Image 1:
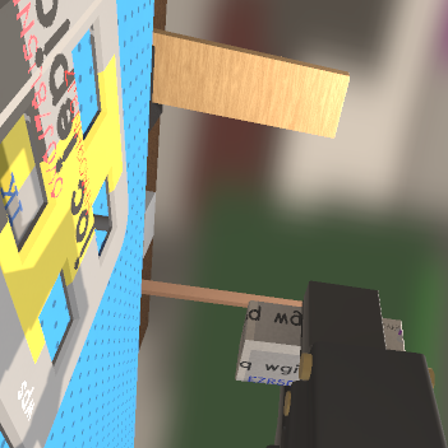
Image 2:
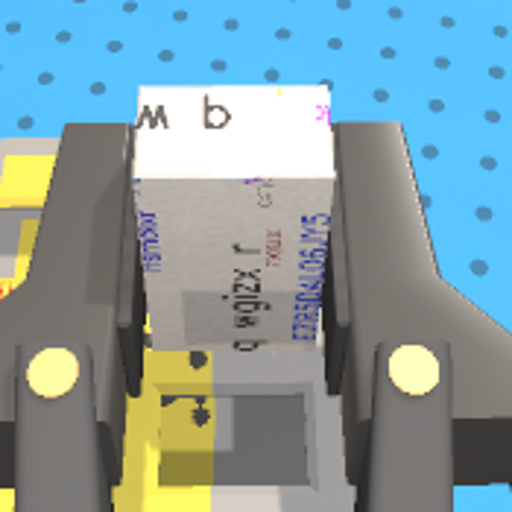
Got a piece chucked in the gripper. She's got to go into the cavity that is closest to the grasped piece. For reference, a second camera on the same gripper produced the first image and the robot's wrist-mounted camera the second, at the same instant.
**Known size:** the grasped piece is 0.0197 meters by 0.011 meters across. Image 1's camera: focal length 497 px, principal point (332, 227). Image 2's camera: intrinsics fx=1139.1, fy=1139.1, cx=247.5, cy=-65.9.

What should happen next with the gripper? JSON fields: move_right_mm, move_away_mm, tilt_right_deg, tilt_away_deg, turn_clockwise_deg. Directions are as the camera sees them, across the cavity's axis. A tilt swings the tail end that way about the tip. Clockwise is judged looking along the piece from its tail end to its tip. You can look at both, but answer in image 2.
{"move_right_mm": -0.2, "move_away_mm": 0.2, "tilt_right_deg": 0, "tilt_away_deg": 0, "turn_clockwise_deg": 0}
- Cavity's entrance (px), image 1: (61, 318)
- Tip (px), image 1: (241, 341)
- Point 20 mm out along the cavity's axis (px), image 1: (150, 329)
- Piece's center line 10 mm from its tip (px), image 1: (281, 345)
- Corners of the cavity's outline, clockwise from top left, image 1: (65, 266), (77, 320), (57, 367), (42, 316)
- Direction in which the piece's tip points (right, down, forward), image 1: [-0.97, -0.16, -0.18]
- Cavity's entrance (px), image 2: (232, 436)
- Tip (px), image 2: (233, 309)
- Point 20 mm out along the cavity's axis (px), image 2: (232, 381)
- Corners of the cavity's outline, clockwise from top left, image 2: (161, 392), (304, 391), (308, 483), (157, 484)
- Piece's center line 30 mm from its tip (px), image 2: (233, 178)
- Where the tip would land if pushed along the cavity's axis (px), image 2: (234, 438)
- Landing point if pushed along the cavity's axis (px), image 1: (61, 319)
